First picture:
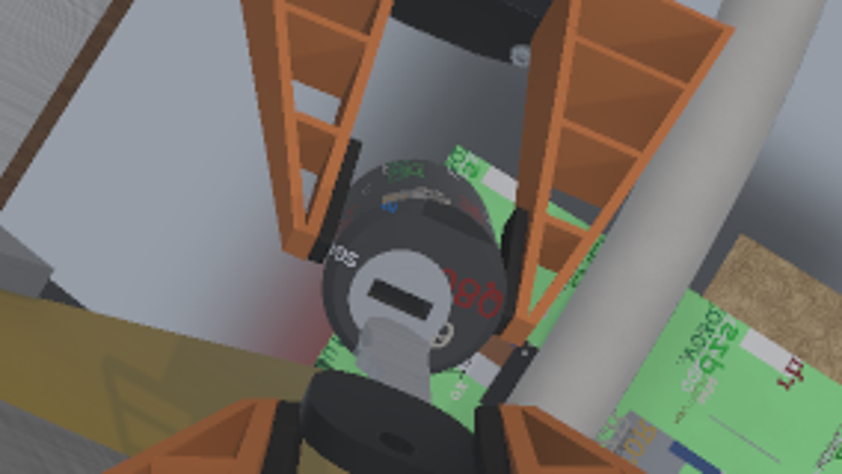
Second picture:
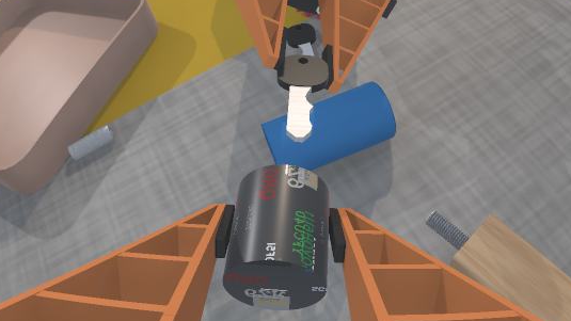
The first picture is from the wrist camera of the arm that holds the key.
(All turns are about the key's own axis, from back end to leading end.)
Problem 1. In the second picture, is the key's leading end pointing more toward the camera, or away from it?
Toward

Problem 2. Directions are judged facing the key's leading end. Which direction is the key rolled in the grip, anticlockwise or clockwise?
Anticlockwise

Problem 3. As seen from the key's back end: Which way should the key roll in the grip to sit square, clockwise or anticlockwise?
Anticlockwise

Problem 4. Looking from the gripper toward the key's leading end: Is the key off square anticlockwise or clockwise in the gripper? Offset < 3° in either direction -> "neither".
Clockwise
